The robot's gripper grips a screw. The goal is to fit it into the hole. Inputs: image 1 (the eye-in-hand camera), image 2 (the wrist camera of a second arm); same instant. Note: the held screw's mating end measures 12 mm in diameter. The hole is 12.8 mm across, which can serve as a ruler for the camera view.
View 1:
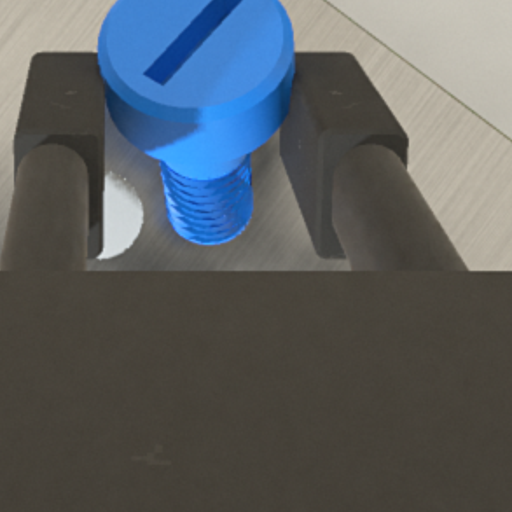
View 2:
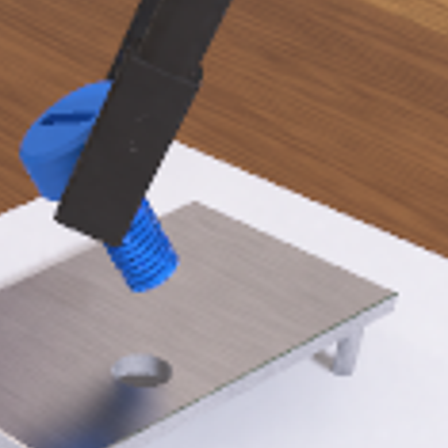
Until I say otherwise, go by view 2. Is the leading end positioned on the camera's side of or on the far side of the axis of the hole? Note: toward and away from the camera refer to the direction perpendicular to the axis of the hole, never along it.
Far side
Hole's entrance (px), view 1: (98, 214)
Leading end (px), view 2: (153, 274)
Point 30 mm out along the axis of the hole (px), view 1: (97, 219)
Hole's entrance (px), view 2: (142, 370)
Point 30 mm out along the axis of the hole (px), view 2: (161, 235)
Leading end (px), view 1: (209, 208)
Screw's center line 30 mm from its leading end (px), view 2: (88, 155)
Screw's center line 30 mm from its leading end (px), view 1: (198, 79)
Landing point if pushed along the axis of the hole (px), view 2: (145, 332)
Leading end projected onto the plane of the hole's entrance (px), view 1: (203, 207)
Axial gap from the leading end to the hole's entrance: 13.7 mm

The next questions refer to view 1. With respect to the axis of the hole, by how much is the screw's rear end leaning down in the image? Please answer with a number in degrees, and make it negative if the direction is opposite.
-32

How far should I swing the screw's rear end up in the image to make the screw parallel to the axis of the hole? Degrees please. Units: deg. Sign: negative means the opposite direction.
-32
